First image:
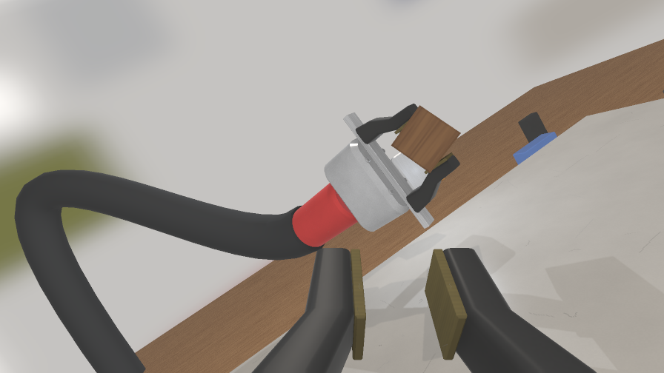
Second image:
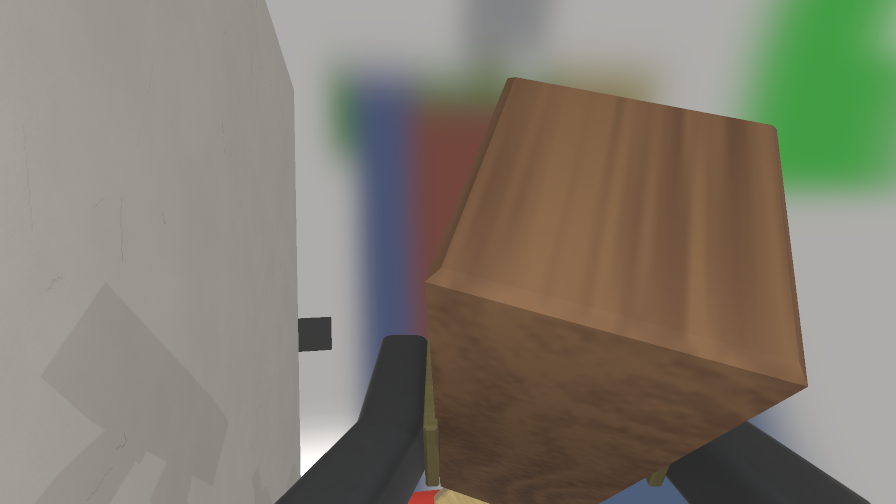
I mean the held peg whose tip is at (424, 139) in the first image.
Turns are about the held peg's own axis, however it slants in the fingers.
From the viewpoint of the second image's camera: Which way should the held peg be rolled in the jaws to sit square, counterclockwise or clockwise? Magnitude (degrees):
counterclockwise, 17.7°

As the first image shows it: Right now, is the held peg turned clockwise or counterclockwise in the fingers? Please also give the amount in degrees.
counterclockwise, 17.7°

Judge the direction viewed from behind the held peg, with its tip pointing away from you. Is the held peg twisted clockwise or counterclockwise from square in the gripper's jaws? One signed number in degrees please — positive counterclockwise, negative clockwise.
-17.7
